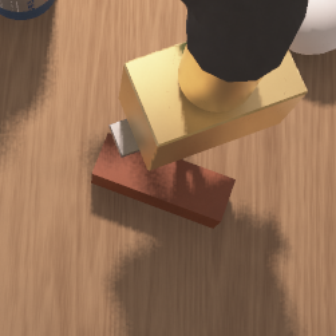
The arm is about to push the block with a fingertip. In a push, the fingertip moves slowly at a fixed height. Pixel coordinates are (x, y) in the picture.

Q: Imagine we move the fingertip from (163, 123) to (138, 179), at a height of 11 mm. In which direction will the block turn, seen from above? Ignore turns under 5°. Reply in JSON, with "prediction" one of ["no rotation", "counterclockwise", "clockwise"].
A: {"prediction": "counterclockwise"}
